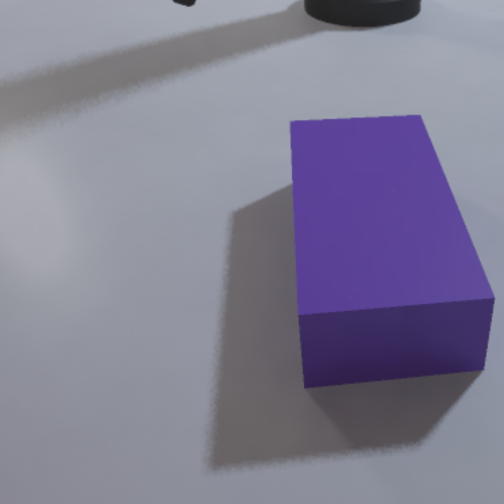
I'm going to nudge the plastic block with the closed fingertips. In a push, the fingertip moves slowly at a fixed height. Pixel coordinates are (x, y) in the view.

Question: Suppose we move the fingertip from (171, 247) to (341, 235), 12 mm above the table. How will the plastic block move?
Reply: It slides along with almost no turn.
